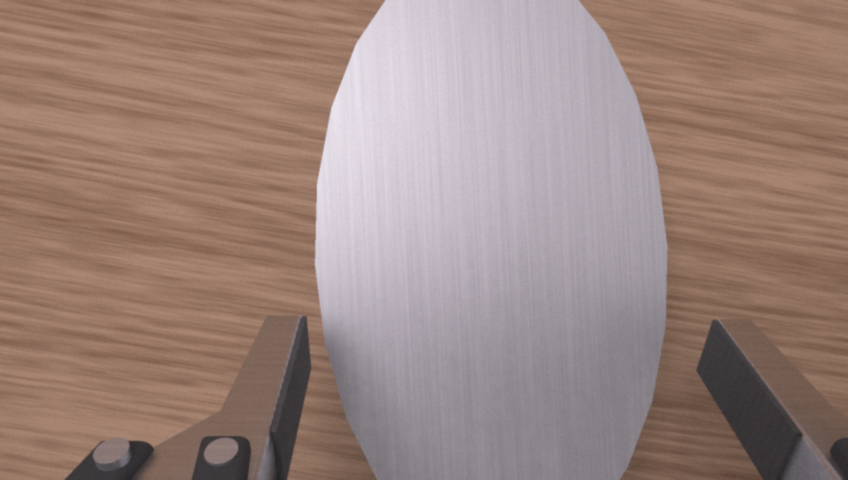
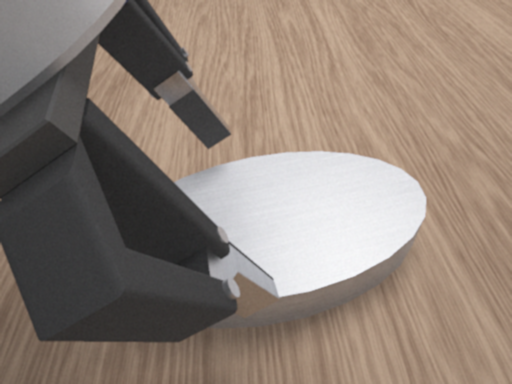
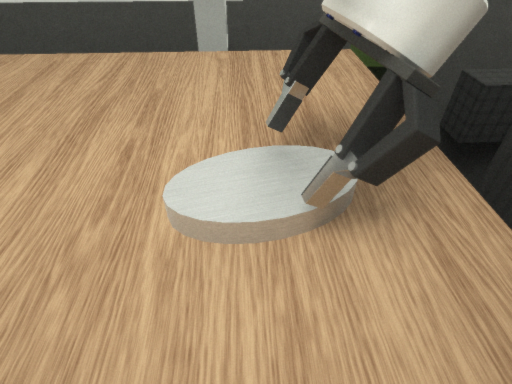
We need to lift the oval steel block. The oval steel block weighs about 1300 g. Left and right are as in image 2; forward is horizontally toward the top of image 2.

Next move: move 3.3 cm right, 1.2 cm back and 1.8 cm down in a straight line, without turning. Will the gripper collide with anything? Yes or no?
Yes
